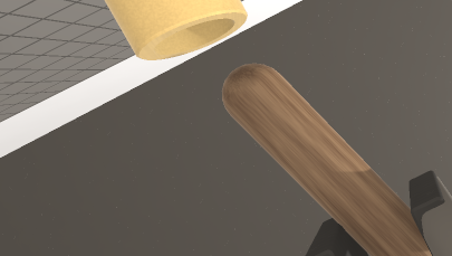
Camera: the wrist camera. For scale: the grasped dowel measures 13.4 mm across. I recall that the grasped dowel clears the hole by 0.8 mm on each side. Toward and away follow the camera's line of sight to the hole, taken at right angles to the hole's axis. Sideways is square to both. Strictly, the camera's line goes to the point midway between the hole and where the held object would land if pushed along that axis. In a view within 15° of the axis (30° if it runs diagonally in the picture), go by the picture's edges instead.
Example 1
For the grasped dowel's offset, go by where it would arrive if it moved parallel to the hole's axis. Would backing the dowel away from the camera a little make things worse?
Yes
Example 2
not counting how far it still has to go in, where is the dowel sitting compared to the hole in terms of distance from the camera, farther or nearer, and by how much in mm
farther, 8.4 mm
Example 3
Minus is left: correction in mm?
-3.1 mm
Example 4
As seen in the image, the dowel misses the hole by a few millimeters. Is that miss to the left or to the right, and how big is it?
To the right, 3.1 mm
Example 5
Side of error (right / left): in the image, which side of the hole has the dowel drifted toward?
Right
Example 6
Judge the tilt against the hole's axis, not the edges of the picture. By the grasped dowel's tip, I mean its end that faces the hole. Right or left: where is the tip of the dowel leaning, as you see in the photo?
left
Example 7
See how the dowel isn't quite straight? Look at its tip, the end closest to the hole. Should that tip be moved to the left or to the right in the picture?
Right
